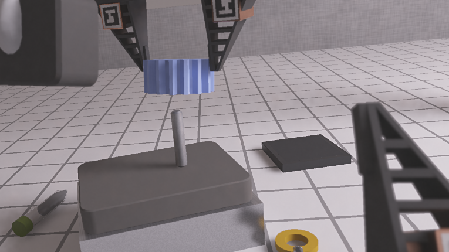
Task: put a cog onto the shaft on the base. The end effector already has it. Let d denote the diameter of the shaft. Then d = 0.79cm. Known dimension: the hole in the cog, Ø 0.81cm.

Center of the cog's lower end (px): x=179, y=91
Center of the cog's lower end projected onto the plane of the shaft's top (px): x=180, y=108
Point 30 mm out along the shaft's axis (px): x=171, y=66
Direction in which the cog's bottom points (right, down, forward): [0.02, 0.98, 0.19]
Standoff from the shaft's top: 11.9 mm
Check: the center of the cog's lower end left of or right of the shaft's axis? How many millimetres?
Right, 3.3 mm
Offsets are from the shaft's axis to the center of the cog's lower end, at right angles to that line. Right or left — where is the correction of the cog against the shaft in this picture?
Left
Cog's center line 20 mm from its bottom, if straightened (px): x=176, y=61
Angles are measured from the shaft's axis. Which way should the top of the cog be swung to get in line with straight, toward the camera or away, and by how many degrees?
Toward the camera, 7.4°
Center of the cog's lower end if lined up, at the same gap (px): x=174, y=93
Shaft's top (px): x=176, y=110
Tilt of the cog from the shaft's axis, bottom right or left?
Left
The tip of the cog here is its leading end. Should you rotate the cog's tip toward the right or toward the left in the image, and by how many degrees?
Toward the right, 4.8°
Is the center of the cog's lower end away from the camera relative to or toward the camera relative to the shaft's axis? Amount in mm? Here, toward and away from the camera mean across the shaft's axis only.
Can't tell exactly from this view: somewhere between 3.0 mm toward and 8.0 mm away. A closer look or another angle would help.
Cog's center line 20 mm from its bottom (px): x=178, y=61
